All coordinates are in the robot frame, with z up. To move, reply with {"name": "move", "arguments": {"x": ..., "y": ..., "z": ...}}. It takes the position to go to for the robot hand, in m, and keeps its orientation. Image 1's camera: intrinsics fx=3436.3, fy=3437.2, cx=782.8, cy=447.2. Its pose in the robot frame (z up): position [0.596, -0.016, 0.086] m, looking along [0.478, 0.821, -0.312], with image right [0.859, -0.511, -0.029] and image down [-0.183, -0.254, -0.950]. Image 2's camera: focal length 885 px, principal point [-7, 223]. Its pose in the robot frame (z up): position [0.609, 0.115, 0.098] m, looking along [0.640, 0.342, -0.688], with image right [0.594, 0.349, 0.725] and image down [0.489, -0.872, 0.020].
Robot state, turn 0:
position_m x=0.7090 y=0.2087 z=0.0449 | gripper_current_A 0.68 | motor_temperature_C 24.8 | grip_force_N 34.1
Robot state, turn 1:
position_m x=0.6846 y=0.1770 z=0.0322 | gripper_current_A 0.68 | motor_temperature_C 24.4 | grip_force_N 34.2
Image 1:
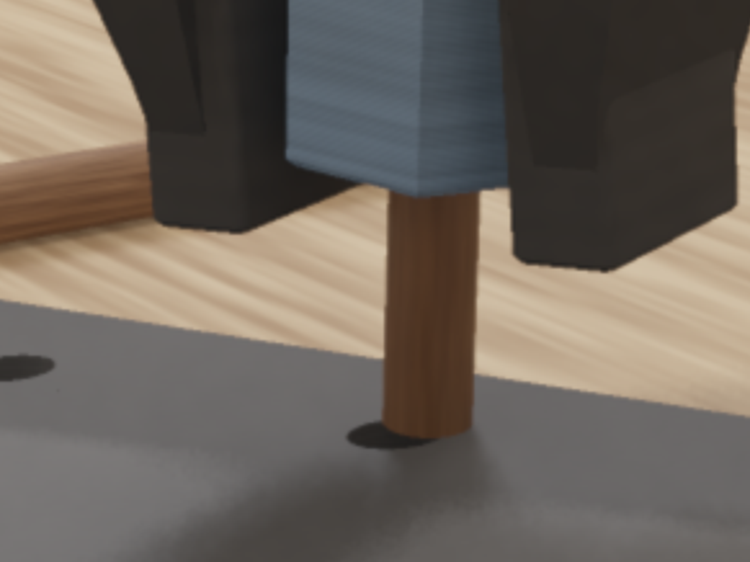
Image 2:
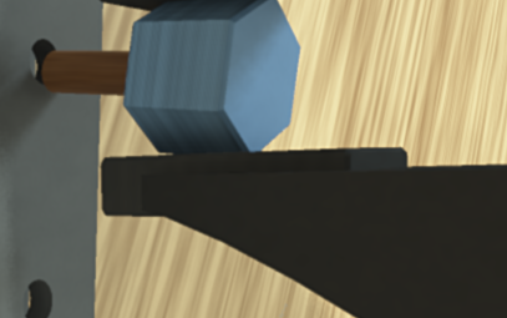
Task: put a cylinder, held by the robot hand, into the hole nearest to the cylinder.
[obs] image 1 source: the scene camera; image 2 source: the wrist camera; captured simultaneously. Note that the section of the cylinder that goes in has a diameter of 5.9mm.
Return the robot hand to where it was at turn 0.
{"name": "move", "arguments": {"x": 0.7090, "y": 0.2087, "z": 0.0449}}
